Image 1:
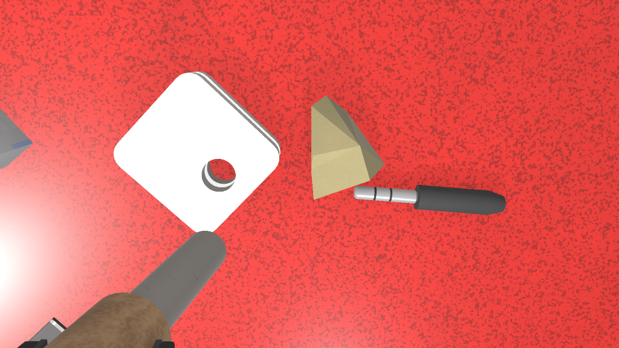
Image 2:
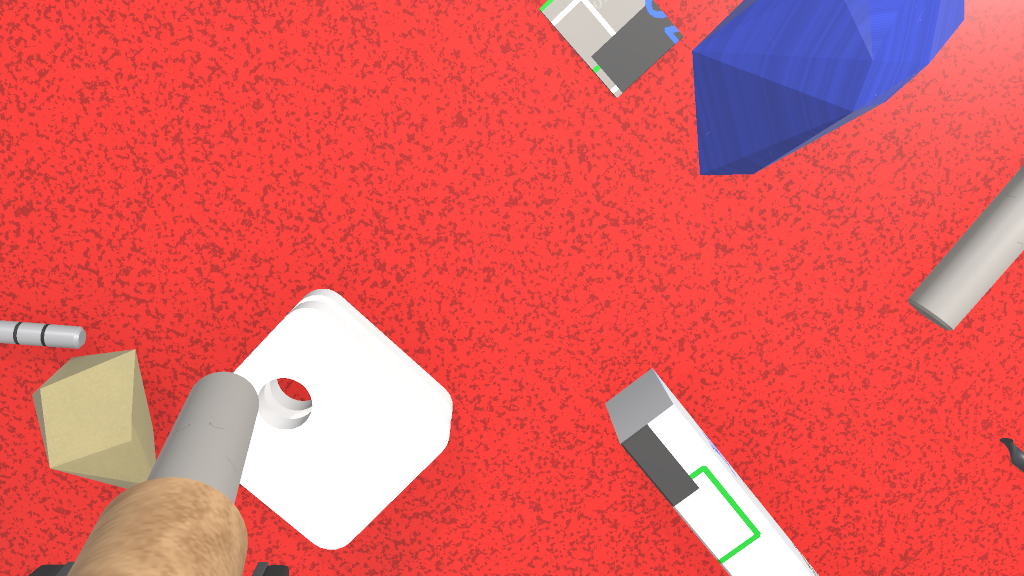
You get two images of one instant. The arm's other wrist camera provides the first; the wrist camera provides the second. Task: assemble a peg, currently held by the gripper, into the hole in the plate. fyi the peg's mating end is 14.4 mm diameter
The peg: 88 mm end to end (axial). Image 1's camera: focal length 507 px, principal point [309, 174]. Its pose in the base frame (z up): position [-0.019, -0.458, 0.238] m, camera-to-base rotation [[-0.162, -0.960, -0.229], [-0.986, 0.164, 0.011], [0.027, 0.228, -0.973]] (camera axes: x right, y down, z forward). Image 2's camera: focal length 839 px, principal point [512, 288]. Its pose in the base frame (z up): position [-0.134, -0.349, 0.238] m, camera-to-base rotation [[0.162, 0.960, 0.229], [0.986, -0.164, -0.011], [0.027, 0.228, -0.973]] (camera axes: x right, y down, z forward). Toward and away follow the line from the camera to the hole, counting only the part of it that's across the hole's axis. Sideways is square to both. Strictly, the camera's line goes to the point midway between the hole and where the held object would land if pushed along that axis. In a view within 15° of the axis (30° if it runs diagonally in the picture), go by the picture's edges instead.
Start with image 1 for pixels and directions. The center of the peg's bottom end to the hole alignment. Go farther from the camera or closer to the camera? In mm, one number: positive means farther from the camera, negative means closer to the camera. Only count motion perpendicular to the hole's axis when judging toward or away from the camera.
-13.9

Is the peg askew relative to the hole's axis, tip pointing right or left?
right

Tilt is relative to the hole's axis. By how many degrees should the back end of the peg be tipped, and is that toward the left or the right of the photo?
9°, toward the right.

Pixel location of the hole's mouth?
[218, 175]

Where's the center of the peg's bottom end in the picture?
[207, 249]

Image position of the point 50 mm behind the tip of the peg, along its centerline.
[142, 318]

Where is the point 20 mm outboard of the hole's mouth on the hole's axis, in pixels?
[211, 187]

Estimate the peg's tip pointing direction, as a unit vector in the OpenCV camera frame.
[0.14, -0.21, 0.97]

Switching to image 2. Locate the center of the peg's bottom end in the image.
[224, 402]

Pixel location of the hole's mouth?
[284, 404]

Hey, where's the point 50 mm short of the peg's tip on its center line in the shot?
[180, 519]

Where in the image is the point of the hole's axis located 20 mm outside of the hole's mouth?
[265, 433]

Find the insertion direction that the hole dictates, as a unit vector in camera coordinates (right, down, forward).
[-0.03, -0.23, 0.97]

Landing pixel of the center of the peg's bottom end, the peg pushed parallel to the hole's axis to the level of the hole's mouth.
[274, 343]

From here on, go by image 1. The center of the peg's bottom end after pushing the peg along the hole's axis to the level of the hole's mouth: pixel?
[224, 212]
